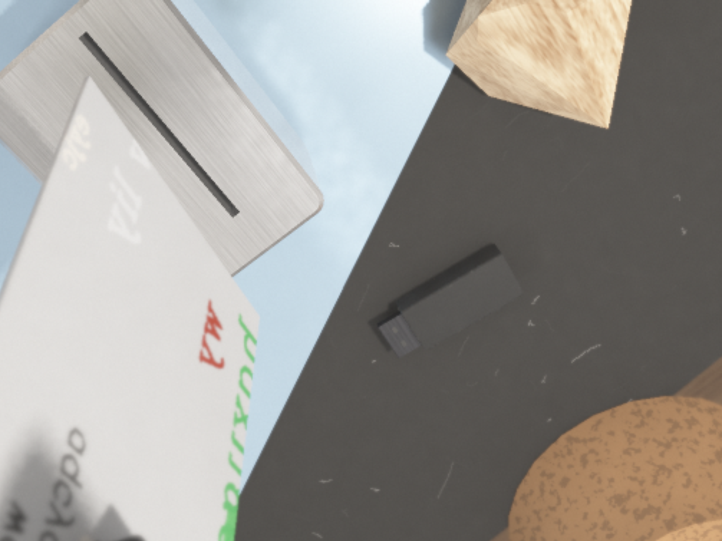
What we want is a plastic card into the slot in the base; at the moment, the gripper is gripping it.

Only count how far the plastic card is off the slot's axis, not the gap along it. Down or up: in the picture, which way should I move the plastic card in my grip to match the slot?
down
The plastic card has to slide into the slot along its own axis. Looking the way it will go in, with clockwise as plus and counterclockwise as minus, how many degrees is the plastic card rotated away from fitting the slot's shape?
+12°
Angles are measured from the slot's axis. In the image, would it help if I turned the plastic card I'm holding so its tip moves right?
No
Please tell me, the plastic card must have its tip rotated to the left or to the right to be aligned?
To the left.
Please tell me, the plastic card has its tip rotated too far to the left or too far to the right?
Too far to the right.
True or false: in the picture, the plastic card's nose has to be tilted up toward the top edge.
False
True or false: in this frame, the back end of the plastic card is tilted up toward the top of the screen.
False
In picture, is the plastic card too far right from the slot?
Yes
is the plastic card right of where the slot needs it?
yes
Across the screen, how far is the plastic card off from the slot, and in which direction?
7.5 mm to the right
